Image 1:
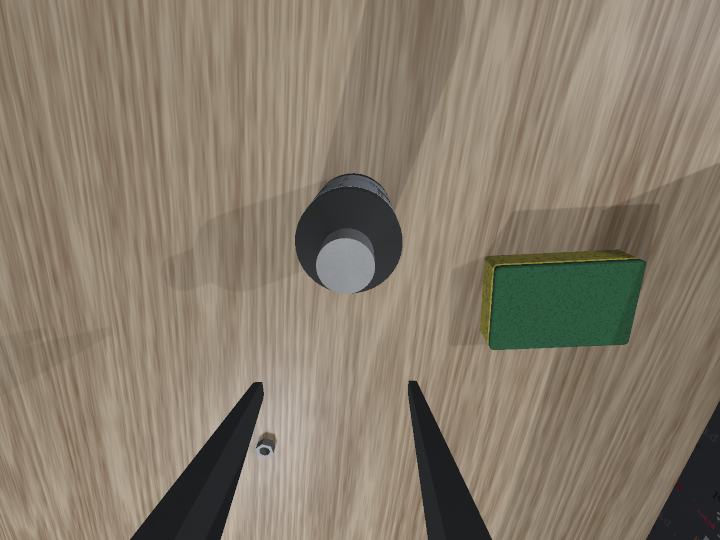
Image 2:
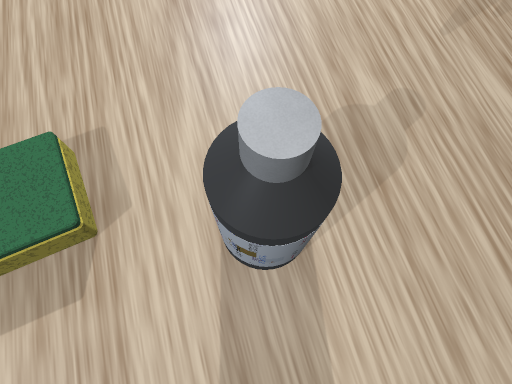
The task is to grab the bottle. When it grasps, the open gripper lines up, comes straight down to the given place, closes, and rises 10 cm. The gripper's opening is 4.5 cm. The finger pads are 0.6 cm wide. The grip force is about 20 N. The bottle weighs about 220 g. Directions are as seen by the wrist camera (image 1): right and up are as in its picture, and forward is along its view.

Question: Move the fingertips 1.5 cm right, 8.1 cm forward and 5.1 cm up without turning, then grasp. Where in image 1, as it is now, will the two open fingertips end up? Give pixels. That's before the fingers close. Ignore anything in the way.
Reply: [330, 242] and [415, 241]

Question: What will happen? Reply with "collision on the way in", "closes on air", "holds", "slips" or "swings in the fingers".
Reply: collision on the way in
